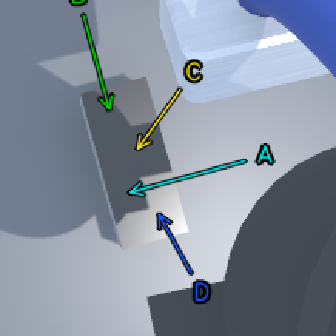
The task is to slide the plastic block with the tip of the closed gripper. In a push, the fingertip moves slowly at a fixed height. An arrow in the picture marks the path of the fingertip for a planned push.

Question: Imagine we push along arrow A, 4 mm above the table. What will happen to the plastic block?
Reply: It slides, and turns clockwise by about 35° (seen from above).
